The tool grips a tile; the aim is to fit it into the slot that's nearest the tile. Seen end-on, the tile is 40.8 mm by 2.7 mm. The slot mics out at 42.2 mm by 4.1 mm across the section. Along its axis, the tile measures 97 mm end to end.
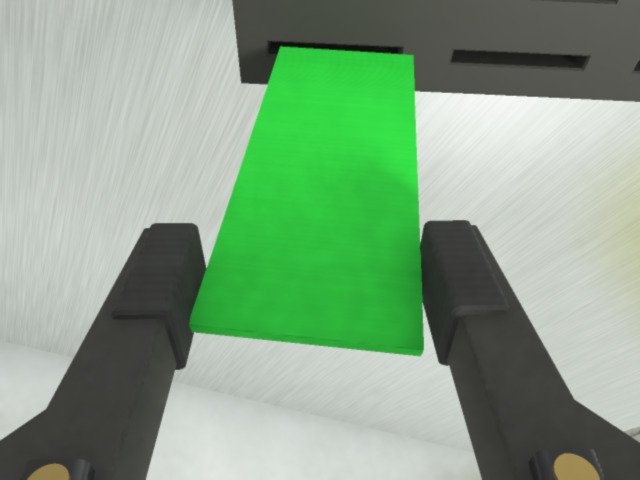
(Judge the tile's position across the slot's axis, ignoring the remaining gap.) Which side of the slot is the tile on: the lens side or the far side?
the lens side
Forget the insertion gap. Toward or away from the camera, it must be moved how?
Away from the camera
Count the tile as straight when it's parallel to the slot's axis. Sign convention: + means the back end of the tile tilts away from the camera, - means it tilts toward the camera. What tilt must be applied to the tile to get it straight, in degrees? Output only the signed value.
-2
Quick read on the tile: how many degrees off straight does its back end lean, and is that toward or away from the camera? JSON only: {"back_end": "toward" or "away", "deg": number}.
{"back_end": "away", "deg": 2}
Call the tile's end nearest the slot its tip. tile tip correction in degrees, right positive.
-4
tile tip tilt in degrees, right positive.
4
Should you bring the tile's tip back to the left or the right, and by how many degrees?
The left, 4°
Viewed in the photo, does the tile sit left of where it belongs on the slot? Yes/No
No
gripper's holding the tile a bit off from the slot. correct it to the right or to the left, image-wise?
to the left
